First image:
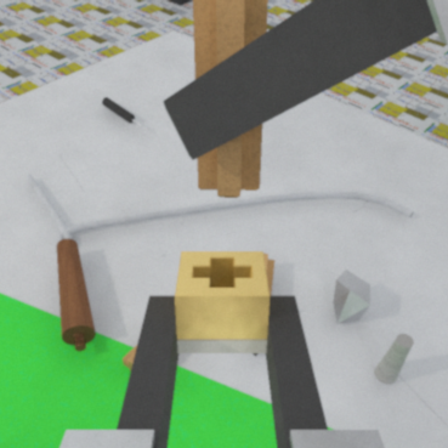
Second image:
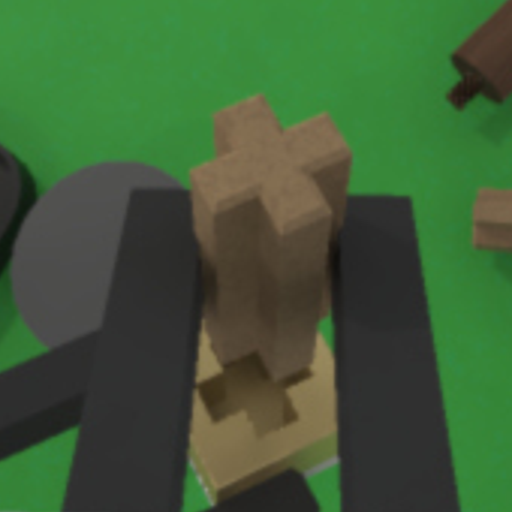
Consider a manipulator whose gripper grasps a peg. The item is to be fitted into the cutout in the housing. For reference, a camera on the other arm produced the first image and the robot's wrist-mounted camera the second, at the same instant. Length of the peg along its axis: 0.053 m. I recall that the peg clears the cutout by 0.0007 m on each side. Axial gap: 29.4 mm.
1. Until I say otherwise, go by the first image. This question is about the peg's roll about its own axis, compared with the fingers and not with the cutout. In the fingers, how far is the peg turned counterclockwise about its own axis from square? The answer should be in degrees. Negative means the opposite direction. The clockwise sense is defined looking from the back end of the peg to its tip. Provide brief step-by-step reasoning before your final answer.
Across its tip, its midline runs from [201, 187] to [256, 187]
Square in the fingers, that would run from [205, 182] to [253, 192]
So it's rolled about 28° counterclockwise
Answer: +28
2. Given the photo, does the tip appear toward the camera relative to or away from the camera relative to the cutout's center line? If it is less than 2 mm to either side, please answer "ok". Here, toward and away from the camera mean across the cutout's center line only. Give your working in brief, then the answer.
The first image: tip at [228, 187], cutout at [222, 271]
The second image: tip at [266, 324], cutout at [254, 379]
Let g be the gap along the axis, d the offset away from the first image's camera, and s the offset to the right in the first image
s ≈ 2.1 mm
In the first image it looks 26.0 mm out along the axis: 0.87 g + 0.5 d = 26.0
In the second image it looks 1.9 mm across the axis (right is positive): 0.89 d + 0.45 s = 1.9
Solving: g = 29.3 mm, d = 1.1 mm
Answer: ok
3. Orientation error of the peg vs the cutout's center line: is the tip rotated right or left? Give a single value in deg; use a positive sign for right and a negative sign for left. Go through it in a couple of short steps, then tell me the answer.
Tip at [228, 187]
30 mm back along its center line: [229, 83]
If it were straight, that would be at [229, 83]
The difference has a component of 0.0 px left
At about 3.61 px/mm, that's 0.0 / 3.61 = 0.0 mm
Its back end leans asin(0.0 / 30) = 0° that way
Answer: 0
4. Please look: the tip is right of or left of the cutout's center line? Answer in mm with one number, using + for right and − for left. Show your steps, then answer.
Tip at [228, 187], cutout at [222, 271]
Gap along the axis ≈ 29.4 mm
Pushed straight in, it lands at [228, 269]
Its miss has a component of 6.1 px right
Scale that way ≈ 2.92 px/mm
Offset = 6.1 / 2.92 = 2.1 mm
Answer: +2.1
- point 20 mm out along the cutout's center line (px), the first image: [222, 216]
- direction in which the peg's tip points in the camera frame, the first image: [0.00, 0.84, 0.55]
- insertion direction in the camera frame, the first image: [0.00, 0.84, 0.55]
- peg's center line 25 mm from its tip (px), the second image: [268, 257]
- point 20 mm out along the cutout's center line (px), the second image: [254, 338]
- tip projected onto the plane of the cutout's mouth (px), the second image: [265, 386]
